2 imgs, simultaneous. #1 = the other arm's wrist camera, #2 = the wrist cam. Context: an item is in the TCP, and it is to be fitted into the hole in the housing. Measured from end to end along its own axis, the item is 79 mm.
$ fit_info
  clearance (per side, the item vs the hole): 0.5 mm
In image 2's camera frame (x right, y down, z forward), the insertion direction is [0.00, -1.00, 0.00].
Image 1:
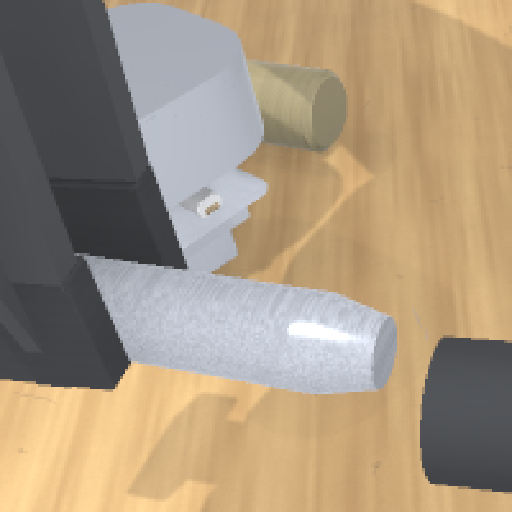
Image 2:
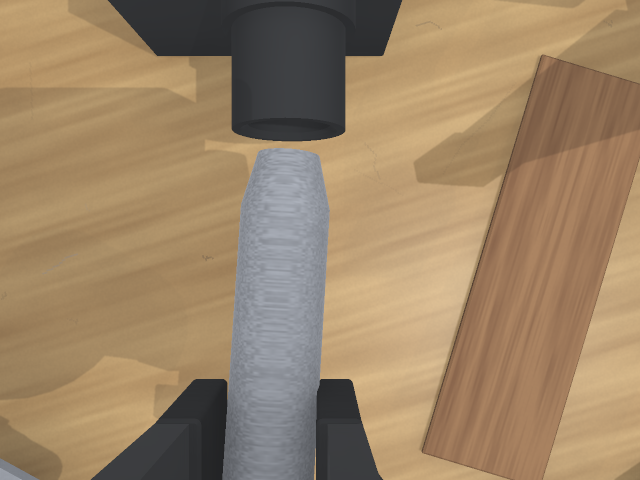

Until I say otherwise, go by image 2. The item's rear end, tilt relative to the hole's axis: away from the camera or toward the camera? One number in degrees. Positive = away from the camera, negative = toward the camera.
-2.7
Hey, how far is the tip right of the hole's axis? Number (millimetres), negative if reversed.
0.0
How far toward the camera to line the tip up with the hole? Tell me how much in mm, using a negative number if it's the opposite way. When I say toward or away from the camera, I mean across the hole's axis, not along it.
-12.5
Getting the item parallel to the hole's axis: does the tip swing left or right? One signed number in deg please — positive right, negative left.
-3.6
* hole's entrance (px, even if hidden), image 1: [440, 409]
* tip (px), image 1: [384, 353]
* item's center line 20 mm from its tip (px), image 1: [265, 333]
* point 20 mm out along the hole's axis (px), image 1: [322, 398]
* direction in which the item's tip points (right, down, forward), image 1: [0.95, 0.14, -0.27]
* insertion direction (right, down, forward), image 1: [0.96, 0.06, -0.26]
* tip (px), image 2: [288, 155]
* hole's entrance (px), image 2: [288, 130]
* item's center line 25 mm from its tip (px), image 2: [280, 293]
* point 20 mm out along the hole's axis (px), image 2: [288, 228]
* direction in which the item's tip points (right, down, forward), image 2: [0.06, -1.00, 0.05]
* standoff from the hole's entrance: 7.0 mm
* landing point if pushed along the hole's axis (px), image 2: [288, 116]
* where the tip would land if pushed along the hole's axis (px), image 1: [429, 356]
